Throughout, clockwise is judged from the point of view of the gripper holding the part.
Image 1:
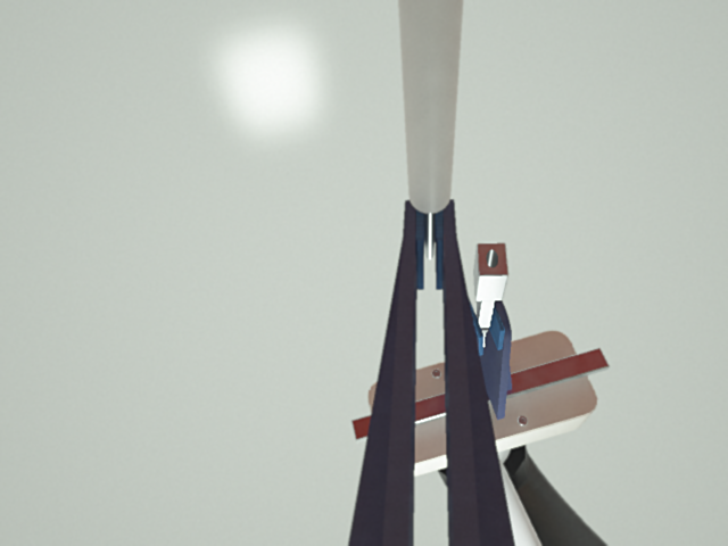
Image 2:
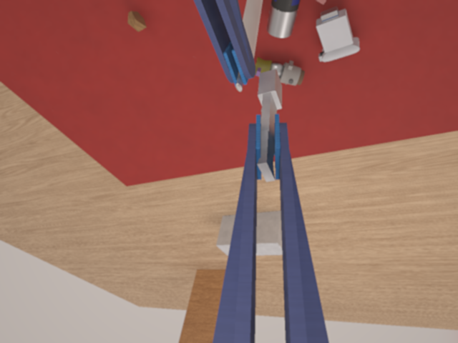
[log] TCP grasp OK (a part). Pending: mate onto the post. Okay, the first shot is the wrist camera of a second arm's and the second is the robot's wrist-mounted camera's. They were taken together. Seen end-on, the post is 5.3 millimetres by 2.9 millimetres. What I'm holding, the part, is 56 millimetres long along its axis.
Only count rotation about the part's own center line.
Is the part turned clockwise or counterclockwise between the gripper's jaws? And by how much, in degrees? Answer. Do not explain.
counterclockwise, 16°
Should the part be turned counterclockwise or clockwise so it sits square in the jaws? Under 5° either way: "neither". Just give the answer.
clockwise
